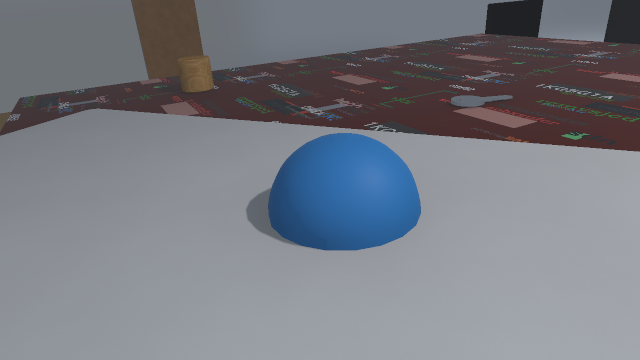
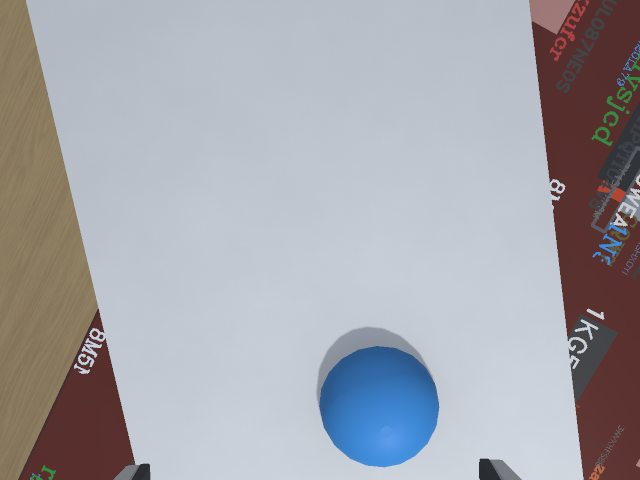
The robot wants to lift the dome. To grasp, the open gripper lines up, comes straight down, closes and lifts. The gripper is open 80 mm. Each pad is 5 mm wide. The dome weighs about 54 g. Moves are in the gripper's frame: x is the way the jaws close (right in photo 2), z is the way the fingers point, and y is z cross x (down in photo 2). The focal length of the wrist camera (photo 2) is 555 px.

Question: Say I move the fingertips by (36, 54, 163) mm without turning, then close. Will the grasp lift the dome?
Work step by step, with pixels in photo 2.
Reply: Open fingertips: (307, 398) and (453, 396)
Their height above the table: 22 mm
Way in: clear.
The fingers overlap it by 11 mm from their tips.
They meet a corner or a slope.
That's too steep for friction to hold.
Answer: No.

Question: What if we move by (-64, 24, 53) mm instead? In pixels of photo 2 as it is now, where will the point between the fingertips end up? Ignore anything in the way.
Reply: (129, 454)

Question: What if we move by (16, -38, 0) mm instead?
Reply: (379, 319)
